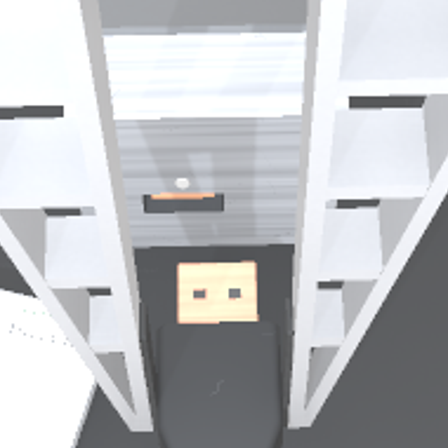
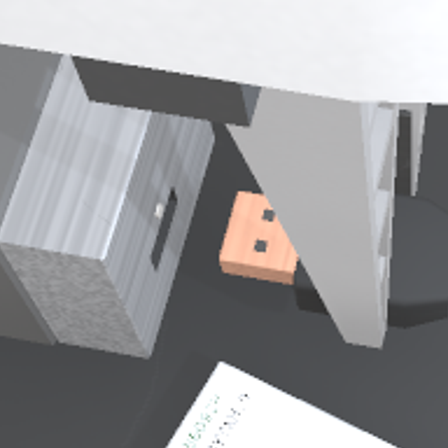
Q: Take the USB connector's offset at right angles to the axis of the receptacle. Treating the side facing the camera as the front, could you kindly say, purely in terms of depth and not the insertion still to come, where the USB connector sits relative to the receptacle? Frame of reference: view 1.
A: Behind it
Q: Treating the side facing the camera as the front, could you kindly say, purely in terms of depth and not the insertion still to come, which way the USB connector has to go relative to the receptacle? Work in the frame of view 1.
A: Toward the front
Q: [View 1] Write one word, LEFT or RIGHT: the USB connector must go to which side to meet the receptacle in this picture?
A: LEFT
